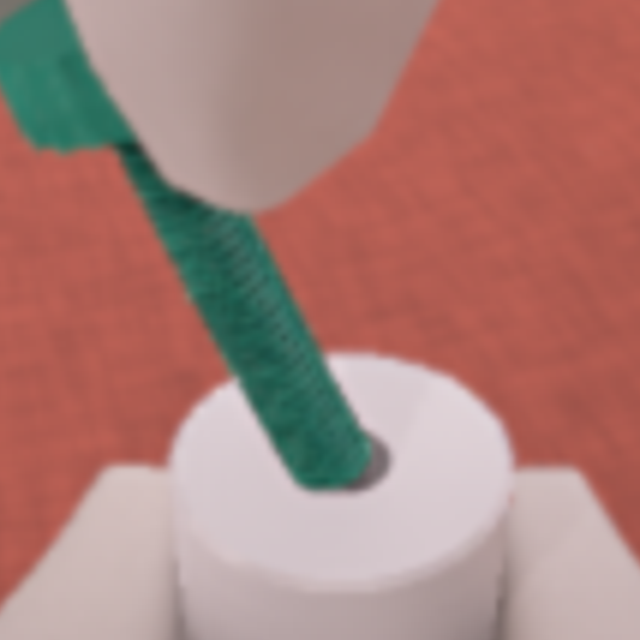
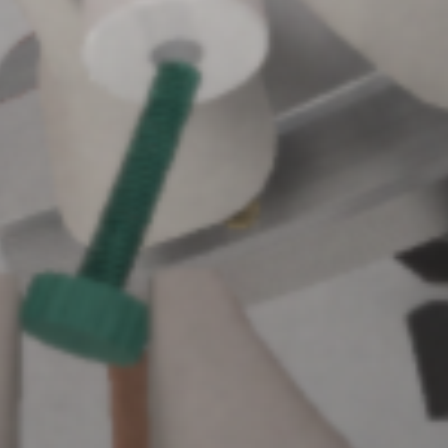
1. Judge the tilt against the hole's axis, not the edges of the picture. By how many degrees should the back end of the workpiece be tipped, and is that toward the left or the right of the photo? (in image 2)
21°, toward the right.
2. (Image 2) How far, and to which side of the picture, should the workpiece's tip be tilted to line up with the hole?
21° to the left
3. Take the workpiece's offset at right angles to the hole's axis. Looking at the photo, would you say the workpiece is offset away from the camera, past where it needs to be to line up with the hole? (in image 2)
Yes
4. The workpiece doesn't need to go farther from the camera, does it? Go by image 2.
No, it doesn't.
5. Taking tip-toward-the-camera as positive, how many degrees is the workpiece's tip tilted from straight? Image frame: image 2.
6 degrees
